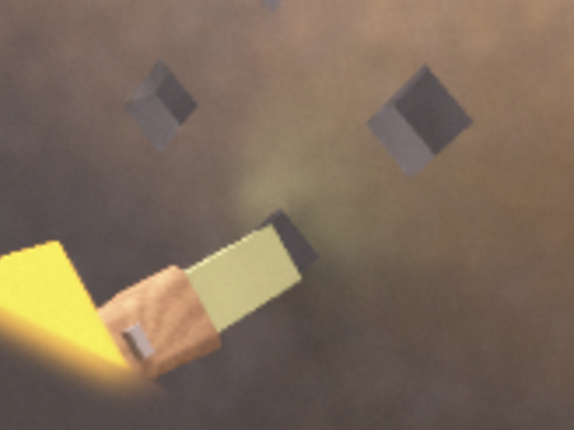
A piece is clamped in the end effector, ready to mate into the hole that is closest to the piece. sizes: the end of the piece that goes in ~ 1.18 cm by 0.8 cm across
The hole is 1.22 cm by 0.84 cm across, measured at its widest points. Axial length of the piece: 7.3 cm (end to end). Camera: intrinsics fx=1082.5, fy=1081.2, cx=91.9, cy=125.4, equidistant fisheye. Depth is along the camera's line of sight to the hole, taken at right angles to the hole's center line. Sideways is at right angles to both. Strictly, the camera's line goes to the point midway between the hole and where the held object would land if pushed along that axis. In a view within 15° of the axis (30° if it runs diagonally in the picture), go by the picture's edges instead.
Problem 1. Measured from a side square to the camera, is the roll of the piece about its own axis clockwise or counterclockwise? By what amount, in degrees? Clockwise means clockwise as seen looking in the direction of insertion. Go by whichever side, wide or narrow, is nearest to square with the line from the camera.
Clockwise, 4 degrees
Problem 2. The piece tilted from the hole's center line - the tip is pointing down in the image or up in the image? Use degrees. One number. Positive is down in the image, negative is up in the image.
3
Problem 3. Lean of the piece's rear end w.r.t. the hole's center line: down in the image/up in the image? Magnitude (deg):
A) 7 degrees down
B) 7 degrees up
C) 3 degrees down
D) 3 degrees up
D
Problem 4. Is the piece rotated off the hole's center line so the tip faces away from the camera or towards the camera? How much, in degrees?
Towards, 2 degrees
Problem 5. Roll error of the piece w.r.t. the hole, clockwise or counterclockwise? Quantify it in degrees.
Clockwise, 11 degrees
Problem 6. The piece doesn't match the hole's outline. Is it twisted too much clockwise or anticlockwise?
clockwise
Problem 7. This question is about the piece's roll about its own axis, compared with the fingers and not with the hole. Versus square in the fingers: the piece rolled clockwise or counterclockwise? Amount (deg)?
Counterclockwise, 24 degrees
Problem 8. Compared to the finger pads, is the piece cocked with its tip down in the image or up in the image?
Down
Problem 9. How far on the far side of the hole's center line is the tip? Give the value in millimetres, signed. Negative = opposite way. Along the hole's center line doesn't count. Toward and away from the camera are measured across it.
0.0
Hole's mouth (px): [276, 253]
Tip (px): [261, 263]
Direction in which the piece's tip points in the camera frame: [0.76, -0.33, 0.57]
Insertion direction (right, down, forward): [0.71, -0.35, 0.61]
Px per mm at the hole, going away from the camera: 5.0
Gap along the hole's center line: 3.2 mm
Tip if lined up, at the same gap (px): [261, 263]
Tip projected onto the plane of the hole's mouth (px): [276, 252]
